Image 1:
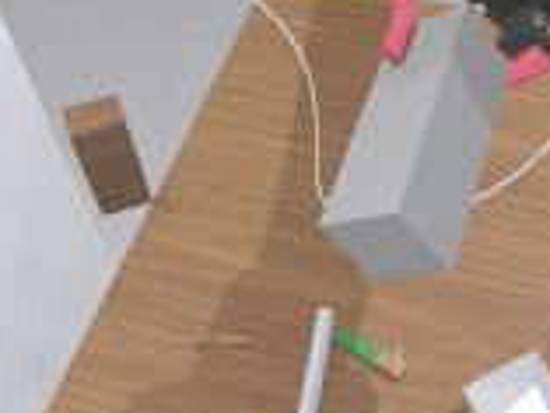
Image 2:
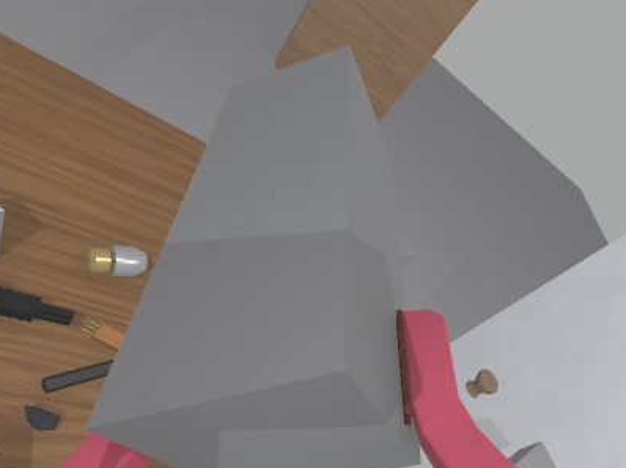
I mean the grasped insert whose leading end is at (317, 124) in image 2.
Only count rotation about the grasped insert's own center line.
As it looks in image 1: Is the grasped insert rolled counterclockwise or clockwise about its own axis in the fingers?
Clockwise
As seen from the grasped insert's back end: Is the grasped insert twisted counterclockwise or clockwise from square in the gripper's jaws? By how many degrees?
Counterclockwise, 17°
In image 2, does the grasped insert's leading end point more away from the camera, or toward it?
Away
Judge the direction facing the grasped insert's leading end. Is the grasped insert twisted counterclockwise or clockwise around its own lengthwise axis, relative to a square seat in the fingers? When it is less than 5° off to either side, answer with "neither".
Clockwise
